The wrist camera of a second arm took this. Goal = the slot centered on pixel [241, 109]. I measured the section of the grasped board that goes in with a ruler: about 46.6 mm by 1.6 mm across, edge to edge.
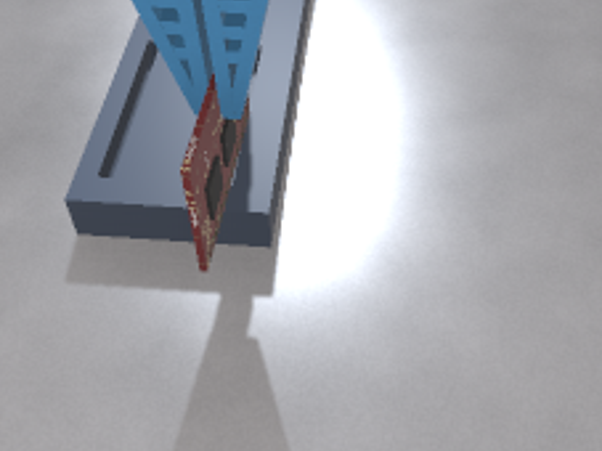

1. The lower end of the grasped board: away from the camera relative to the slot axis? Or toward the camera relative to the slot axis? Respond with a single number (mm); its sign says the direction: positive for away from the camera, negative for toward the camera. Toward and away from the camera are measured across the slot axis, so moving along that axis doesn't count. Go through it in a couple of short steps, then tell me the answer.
Lower end at [227, 185], slot at [241, 109]
Gap along the axis ≈ 0.1 mm
Pushed straight in, it lands at [227, 185]
Its miss has a component of 73.6 px toward the camera
Scale that way ≈ 3.09 px/mm
Offset = 73.6 / 3.09 = 23.8 mm
Answer: -23.8
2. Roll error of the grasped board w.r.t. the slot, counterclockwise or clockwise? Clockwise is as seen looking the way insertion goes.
clockwise
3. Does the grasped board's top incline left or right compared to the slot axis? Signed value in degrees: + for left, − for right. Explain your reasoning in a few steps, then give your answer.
Lower end at [227, 185]
30 mm back along its center line: [214, 89]
If it were straight, that would be at [214, 89]
The difference has a component of 0.0 px right
At about 5.04 px/mm, that's 0.0 / 5.04 = 0.0 mm
Its top leans asin(0.0 / 30) = 0° that way
Answer: 0
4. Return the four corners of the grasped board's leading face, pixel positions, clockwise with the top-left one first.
[243, 113], [249, 114], [208, 271], [200, 270]
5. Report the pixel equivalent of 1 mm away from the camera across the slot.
2.8
